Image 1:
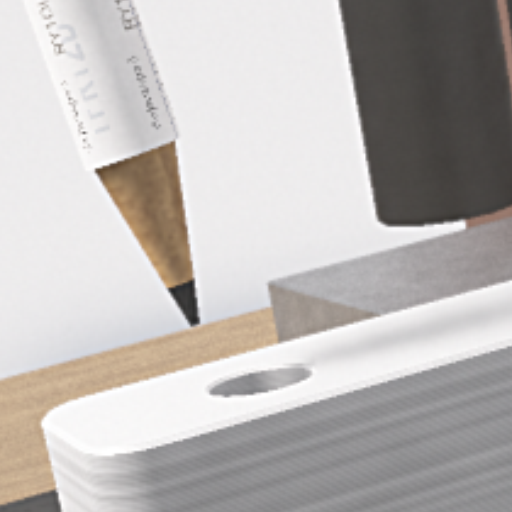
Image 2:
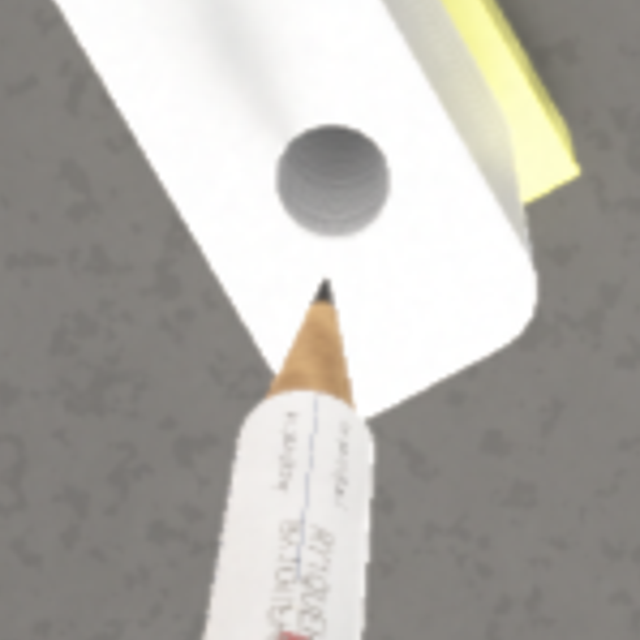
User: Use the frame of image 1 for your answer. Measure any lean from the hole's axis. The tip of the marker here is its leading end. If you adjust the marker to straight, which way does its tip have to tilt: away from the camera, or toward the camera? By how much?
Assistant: Away from the camera, 3.3 degrees
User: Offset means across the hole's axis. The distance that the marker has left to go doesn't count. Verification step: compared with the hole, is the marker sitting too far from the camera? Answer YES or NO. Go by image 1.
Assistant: YES
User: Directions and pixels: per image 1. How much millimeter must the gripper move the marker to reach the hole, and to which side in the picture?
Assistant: 7 mm to the right
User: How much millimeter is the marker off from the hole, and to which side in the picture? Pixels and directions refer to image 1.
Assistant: 7 mm to the left
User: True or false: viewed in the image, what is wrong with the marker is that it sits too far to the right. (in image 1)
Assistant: False
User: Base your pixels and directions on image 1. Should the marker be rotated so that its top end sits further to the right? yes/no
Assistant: yes
